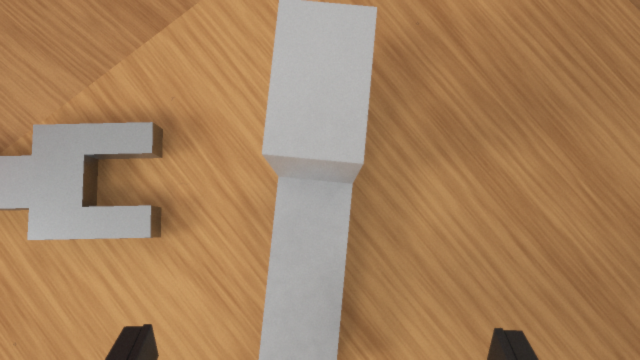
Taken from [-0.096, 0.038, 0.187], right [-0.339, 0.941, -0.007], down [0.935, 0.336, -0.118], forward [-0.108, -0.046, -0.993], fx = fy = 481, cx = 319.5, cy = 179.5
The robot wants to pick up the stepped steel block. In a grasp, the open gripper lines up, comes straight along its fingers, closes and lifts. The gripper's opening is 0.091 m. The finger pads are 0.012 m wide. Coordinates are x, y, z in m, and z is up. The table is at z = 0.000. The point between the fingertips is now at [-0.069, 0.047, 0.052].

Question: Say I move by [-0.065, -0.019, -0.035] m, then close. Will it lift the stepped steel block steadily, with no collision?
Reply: Yes.

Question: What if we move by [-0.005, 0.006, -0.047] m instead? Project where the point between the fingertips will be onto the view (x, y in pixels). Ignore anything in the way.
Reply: [341, 307]

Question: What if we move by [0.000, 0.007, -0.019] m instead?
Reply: [342, 335]
